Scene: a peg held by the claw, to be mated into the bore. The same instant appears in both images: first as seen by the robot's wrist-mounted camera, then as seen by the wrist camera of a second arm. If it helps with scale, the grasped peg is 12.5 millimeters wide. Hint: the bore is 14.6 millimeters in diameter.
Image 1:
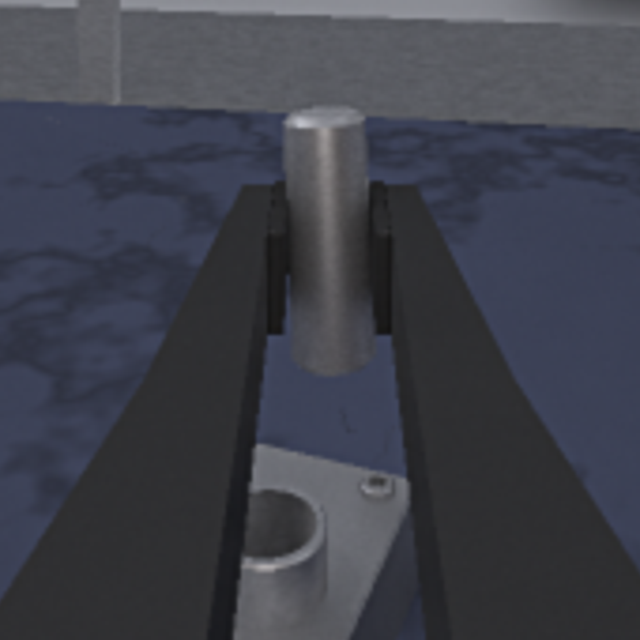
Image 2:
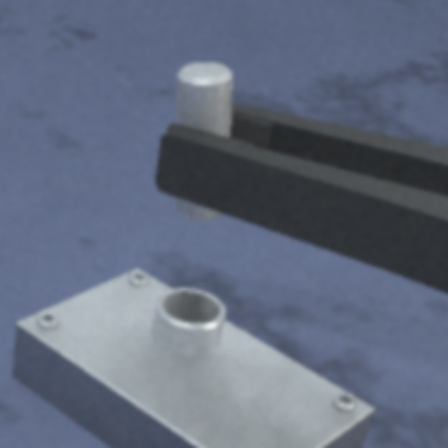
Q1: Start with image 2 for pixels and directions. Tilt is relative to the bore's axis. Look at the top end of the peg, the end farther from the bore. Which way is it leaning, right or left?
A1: Left
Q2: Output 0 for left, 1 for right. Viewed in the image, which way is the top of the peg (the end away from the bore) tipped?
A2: 0
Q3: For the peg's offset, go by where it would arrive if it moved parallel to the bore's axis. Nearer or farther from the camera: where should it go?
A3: nearer
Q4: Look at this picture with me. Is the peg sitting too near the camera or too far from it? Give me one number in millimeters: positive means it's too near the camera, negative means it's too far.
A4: -10.5 mm
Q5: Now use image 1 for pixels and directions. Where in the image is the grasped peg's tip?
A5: (334, 361)
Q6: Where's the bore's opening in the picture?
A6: (267, 522)
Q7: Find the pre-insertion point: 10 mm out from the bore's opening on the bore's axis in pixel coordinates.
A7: (267, 454)
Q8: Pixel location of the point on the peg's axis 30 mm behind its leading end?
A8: (325, 152)
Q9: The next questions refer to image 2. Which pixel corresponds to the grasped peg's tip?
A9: (202, 211)
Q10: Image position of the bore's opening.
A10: (191, 306)
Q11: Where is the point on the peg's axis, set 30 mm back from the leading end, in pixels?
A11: (204, 94)
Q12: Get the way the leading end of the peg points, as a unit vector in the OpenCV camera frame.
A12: [0.03, 0.84, 0.54]
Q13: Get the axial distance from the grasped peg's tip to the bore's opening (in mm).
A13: 21.2 mm
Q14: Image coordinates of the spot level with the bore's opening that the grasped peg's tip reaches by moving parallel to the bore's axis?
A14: (189, 284)
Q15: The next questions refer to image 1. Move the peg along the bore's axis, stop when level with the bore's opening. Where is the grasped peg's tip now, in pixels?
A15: (334, 503)
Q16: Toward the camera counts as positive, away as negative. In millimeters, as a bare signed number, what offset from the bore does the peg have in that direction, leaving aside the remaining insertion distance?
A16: -3.9
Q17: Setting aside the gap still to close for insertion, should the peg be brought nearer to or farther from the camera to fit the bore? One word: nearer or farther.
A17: nearer
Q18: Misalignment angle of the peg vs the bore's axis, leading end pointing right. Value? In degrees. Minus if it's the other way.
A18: 2.3
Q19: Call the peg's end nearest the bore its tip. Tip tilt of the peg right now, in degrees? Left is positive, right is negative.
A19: -2.3°
